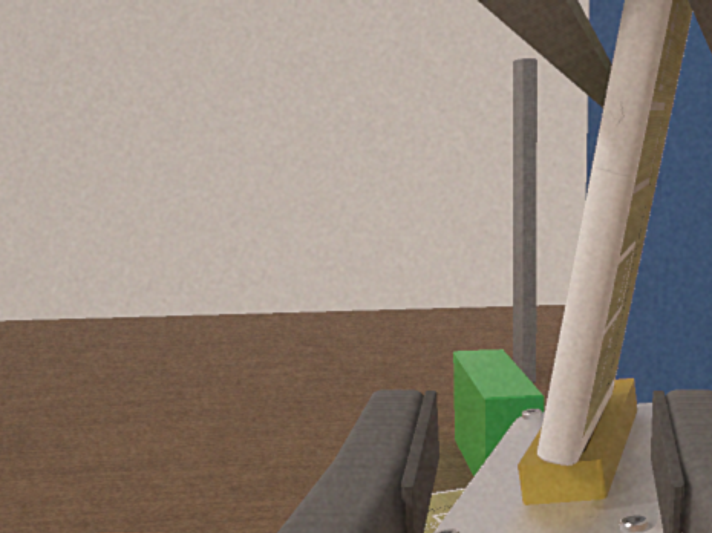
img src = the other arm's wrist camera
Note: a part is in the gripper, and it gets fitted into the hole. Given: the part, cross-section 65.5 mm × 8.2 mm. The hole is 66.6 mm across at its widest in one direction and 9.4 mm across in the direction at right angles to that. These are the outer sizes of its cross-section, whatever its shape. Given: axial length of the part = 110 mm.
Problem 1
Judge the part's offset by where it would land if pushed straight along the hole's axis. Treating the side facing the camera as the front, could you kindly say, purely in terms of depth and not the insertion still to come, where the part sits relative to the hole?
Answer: In front of it
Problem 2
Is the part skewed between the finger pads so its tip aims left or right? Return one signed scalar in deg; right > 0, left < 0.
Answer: -36.3
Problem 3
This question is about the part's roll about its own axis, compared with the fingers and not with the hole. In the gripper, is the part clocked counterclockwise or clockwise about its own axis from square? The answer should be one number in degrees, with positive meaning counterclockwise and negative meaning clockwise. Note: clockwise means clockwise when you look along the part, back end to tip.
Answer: 0.2
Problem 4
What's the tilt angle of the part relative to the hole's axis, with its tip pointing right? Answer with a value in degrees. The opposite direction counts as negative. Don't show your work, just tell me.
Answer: -18.0
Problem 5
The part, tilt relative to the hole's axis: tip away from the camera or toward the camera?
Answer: away
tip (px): [578, 421]
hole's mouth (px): [582, 416]
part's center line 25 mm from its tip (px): [600, 313]
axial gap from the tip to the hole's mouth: 3 mm
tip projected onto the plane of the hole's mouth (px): [579, 433]
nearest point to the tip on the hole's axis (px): [581, 405]
